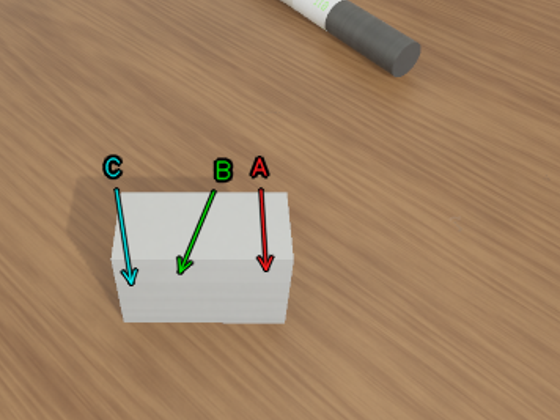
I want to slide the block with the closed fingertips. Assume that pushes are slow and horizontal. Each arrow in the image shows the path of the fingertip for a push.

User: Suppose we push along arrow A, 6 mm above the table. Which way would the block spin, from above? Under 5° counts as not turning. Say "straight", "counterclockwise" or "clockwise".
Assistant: clockwise
